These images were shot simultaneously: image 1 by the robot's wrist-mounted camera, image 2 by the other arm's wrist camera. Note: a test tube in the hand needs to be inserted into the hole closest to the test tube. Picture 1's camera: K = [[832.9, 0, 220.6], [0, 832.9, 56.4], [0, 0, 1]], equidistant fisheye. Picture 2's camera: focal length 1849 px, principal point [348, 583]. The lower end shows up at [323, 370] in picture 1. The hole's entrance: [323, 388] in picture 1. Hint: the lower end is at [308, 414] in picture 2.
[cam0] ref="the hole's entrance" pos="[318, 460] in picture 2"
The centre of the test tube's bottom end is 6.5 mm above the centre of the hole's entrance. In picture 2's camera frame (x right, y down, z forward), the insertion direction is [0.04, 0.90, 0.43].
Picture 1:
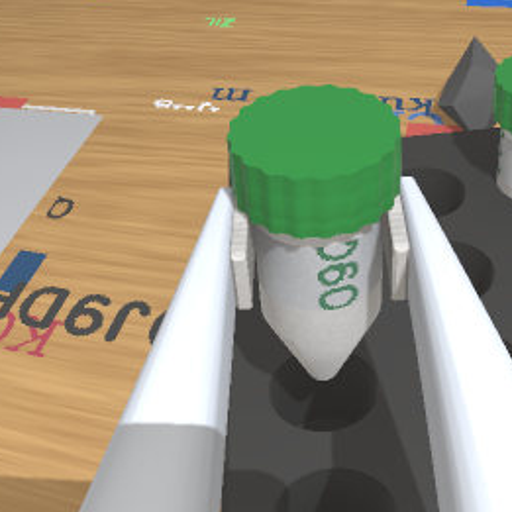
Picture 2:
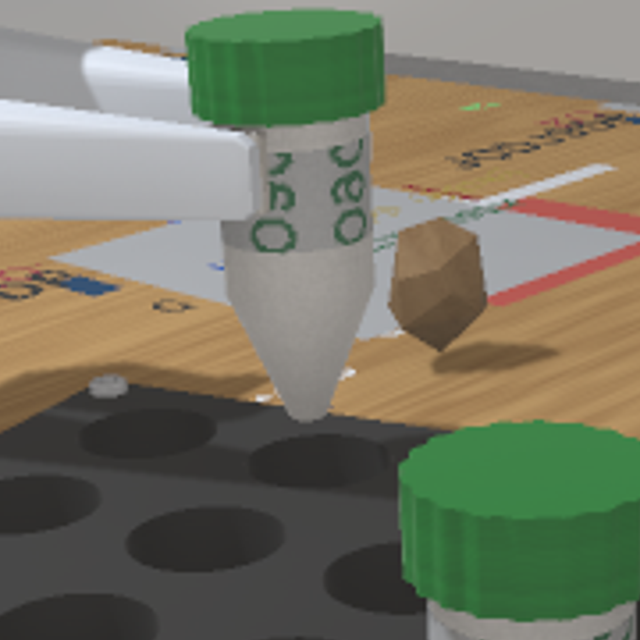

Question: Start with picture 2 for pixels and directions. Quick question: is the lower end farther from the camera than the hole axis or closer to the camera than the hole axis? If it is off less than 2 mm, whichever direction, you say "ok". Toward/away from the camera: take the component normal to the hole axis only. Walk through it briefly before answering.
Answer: Picture 2: lower end at [308, 414], hole at [318, 460]
Picture 1: lower end at [323, 370], hole at [323, 388]
Let g be the gap along the axis, d the offset away from picture 2's camera, and s the offset to the right in picture 2
s ≈ -1.0 mm
In picture 2 it looks 6.3 mm out along the axis: 0.93 g + 0.37 d = 6.3
In picture 1 it looks 0.0 mm across the axis (right is positive): -0.84 d - 0.55 s = 0.0
Solving: g = 6.5 mm, d = 0.7 mm
So: ok
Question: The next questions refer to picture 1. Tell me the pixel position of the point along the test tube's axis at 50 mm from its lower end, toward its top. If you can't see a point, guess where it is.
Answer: [314, 134]
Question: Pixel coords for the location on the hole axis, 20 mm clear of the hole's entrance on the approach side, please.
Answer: [320, 312]
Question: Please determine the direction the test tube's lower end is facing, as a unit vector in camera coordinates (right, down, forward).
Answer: [0.10, 0.88, 0.46]
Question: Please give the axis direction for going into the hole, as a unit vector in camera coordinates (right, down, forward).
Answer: [0.11, 0.88, 0.46]
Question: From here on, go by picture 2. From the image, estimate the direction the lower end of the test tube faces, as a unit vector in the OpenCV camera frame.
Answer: [0.05, 0.90, 0.43]
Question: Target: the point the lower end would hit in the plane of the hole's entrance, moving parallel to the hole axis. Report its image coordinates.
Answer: [310, 459]
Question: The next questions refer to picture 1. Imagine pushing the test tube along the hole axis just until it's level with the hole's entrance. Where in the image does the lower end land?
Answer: [324, 393]
